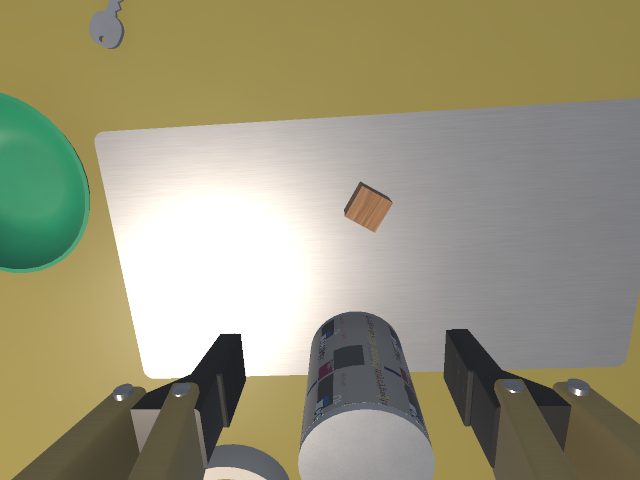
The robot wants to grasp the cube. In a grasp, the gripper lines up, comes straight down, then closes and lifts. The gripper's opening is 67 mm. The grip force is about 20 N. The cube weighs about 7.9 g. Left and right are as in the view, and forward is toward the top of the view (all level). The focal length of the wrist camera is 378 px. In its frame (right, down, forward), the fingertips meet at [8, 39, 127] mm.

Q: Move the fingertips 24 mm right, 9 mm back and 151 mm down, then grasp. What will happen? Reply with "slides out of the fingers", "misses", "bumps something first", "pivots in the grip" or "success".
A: misses

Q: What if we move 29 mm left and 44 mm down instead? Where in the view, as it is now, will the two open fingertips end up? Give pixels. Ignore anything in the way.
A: [202, 299] and [350, 296]

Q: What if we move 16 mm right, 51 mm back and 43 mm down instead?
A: [302, 398] and [443, 397]
